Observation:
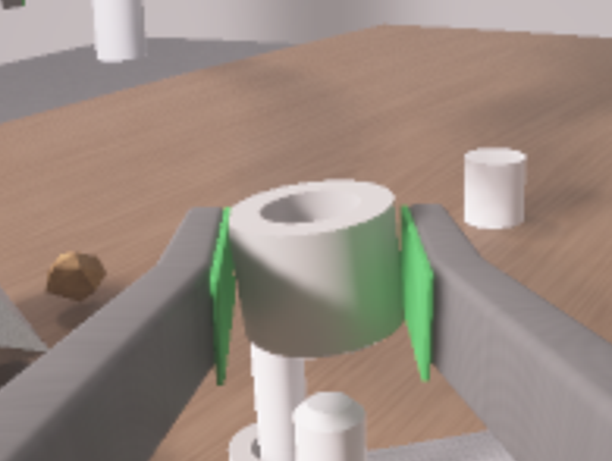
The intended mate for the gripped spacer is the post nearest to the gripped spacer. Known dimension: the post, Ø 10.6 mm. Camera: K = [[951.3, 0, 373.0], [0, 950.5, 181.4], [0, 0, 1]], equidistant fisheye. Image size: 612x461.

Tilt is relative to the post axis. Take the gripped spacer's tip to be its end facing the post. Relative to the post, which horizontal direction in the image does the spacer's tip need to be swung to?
Left
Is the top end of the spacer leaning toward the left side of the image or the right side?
Left side
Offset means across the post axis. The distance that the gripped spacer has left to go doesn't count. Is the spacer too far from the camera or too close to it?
Too far from the camera, by 6 mm.
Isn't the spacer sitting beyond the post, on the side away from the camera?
Yes
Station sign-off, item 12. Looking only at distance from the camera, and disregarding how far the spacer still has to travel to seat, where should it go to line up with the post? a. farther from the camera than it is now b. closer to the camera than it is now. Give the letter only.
b
